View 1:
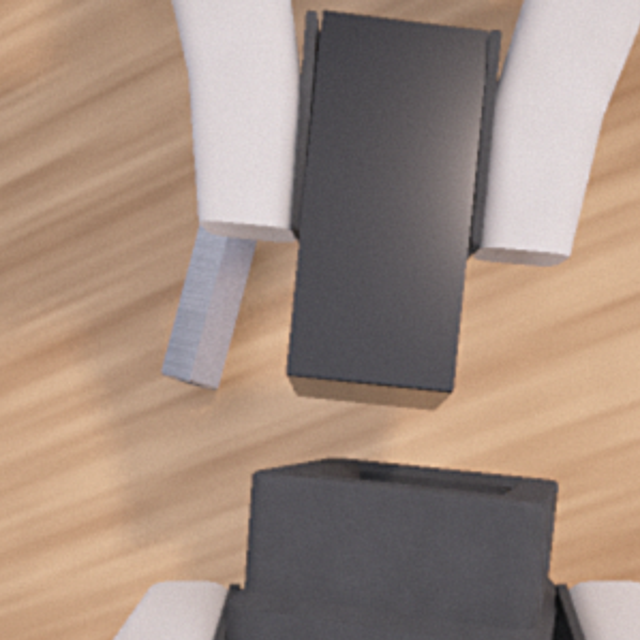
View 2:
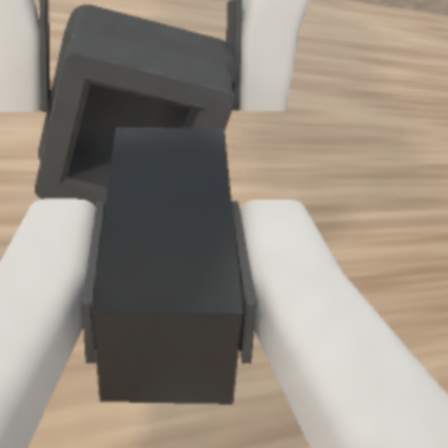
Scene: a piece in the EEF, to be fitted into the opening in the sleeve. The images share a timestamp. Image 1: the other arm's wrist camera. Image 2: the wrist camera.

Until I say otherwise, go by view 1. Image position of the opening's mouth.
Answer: (420, 476)
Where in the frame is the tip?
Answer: (368, 395)
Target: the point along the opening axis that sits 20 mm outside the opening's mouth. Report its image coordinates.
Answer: (436, 300)
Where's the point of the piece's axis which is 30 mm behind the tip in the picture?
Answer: (394, 134)
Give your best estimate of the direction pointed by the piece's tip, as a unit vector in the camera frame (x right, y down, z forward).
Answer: [-0.10, 0.99, -0.02]
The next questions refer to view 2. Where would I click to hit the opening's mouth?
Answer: (131, 147)
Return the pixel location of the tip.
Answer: (169, 170)
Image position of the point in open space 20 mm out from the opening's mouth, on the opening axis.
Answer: (126, 209)
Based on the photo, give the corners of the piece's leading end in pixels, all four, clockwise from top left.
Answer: (115, 126), (224, 127), (219, 210), (119, 209)
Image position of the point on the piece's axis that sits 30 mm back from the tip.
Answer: (167, 308)
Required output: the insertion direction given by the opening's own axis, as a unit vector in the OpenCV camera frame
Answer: [0.00, -0.46, 0.89]
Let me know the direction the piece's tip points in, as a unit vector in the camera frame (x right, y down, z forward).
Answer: [0.02, -0.57, 0.82]
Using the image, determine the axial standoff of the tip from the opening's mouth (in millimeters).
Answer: 9 mm
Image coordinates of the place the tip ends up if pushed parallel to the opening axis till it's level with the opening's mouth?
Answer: (169, 145)
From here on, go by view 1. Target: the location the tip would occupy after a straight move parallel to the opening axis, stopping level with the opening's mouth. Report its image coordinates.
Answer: (361, 471)
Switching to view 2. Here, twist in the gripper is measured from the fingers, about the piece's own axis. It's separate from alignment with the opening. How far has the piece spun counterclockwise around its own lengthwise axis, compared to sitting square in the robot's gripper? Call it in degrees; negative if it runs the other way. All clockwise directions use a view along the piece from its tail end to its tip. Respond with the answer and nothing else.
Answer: 0
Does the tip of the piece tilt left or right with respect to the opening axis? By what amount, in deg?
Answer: Right, 1°
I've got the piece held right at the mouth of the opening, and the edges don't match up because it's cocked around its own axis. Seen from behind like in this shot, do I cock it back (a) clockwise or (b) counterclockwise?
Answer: a
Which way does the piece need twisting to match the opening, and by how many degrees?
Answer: Clockwise, 15°
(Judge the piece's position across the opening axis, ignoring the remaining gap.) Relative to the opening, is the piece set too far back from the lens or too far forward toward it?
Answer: Too far forward toward the lens, 1 mm.
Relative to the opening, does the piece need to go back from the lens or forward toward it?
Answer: Back from the lens, 1 mm.
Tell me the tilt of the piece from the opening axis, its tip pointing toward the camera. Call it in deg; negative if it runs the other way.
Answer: 7
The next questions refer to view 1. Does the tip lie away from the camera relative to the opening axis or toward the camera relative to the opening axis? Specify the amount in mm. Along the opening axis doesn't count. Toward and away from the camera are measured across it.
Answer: Toward, 1 mm
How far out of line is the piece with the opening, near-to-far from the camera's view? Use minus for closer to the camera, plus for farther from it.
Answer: -1 mm
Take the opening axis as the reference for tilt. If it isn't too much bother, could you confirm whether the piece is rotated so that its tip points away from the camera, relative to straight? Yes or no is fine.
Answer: No
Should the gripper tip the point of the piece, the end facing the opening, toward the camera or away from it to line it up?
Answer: Away from it
